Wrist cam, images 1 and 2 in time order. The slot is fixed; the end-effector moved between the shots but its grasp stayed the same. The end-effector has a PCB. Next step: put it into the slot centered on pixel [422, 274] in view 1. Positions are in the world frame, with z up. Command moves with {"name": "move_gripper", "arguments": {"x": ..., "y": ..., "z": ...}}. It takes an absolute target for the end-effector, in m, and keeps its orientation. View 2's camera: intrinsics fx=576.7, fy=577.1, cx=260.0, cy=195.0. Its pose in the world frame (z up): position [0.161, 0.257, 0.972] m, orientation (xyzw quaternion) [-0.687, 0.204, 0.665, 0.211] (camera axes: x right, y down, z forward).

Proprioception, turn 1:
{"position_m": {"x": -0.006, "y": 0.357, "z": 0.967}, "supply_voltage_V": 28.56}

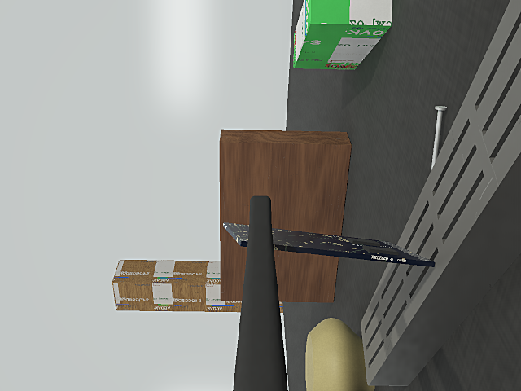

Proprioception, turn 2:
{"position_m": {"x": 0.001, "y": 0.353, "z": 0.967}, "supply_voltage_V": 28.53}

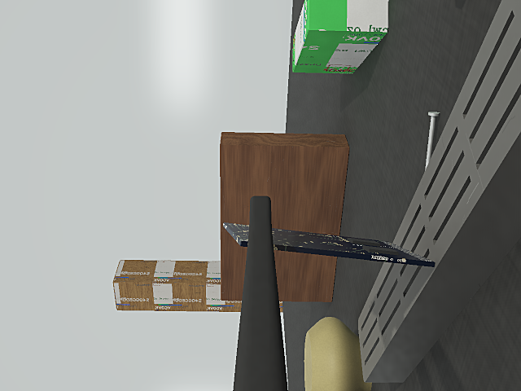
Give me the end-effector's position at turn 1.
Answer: {"x": -0.006, "y": 0.357, "z": 0.967}
